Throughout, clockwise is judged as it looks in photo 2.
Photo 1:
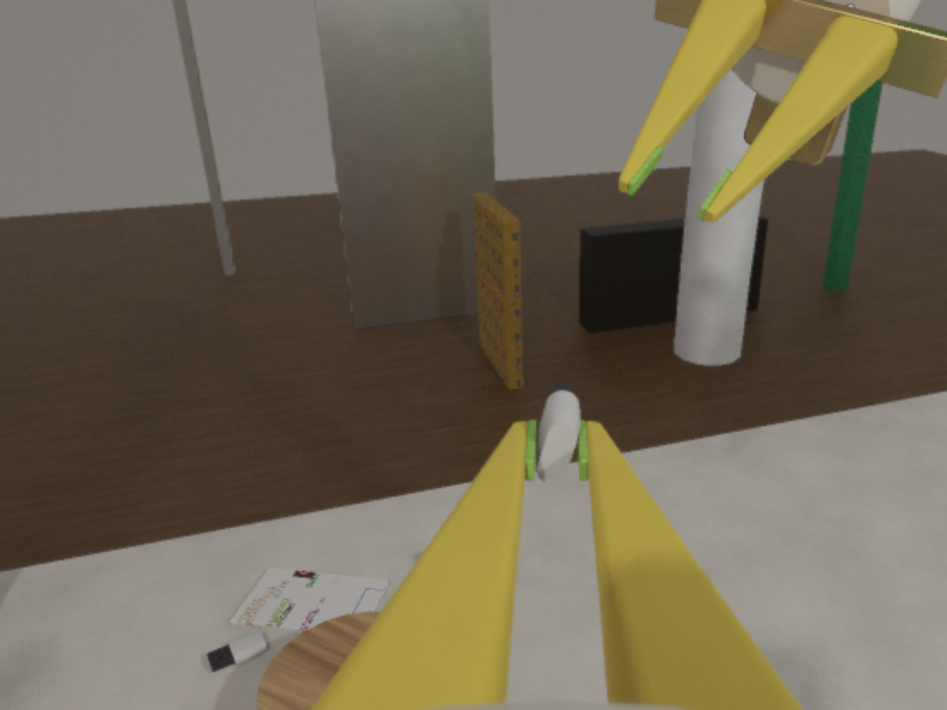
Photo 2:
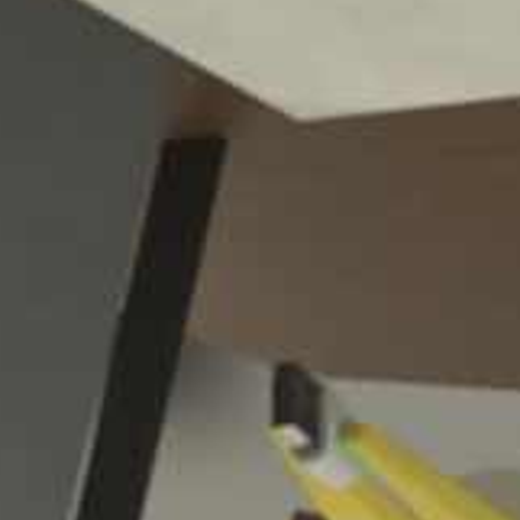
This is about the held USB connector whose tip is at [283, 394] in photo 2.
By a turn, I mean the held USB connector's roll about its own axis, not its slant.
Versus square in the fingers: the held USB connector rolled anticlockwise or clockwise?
anticlockwise
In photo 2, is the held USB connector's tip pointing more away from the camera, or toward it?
toward
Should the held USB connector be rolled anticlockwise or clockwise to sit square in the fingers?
clockwise
